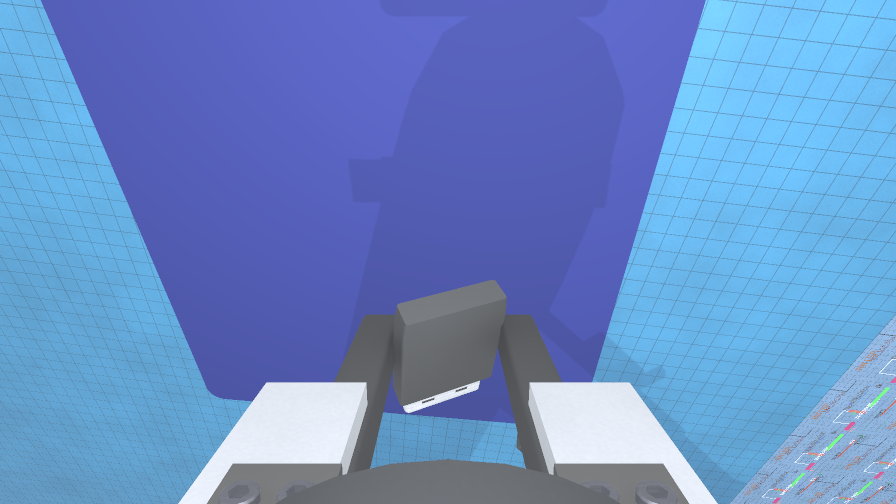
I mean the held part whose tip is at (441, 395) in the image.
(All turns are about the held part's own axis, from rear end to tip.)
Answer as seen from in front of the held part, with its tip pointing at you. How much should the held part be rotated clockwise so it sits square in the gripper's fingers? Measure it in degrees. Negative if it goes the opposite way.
-23
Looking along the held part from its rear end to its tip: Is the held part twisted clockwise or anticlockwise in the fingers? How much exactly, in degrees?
anticlockwise, 23°
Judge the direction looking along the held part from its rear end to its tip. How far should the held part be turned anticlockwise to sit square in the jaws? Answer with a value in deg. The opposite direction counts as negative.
-23
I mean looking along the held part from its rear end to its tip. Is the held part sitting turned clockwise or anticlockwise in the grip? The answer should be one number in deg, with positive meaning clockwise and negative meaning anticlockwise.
-23
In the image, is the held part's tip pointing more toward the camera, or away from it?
away
